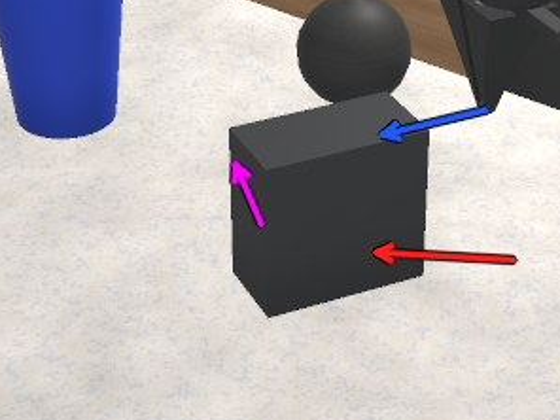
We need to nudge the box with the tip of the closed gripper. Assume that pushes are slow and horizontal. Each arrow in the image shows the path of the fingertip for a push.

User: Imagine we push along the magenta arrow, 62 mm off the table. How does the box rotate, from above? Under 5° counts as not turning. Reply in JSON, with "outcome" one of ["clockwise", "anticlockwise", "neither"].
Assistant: {"outcome": "clockwise"}

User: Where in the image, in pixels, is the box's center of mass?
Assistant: (328, 203)

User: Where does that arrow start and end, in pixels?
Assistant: From (261, 224) to (235, 164)
